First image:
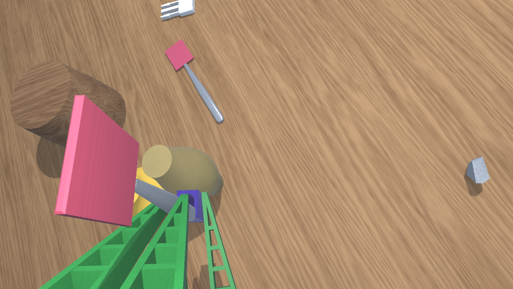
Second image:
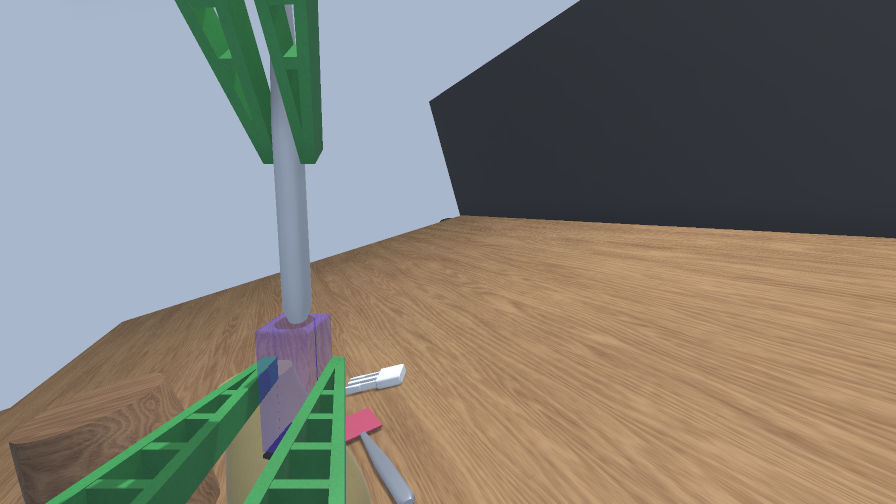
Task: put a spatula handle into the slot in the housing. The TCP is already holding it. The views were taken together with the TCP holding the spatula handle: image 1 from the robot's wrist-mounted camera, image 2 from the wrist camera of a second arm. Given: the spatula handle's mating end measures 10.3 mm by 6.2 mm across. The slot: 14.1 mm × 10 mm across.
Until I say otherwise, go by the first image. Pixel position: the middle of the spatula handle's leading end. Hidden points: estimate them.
[192, 214]
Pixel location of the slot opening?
[186, 203]
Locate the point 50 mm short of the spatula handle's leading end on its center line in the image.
[172, 204]
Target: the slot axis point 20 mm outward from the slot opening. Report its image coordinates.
[180, 199]
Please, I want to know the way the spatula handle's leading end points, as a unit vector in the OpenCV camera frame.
[0.01, 0.32, 0.95]
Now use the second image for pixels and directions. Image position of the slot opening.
[294, 321]
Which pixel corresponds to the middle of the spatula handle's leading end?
[298, 320]
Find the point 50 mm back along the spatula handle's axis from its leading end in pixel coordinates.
[287, 133]
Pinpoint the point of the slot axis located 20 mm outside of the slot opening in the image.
[290, 253]
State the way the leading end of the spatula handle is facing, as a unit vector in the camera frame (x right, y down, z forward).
[0.00, 0.98, 0.18]
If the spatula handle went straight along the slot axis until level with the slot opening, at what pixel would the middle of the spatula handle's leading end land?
[298, 331]
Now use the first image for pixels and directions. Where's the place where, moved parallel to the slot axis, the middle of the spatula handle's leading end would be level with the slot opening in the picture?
[192, 215]
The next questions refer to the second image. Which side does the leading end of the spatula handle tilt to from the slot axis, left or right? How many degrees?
0°
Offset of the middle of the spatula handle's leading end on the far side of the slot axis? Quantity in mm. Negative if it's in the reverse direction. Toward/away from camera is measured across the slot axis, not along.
-9.0
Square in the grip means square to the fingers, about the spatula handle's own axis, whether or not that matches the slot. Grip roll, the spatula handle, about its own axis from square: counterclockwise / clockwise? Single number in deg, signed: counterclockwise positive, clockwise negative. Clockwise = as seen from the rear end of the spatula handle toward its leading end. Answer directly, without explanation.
0
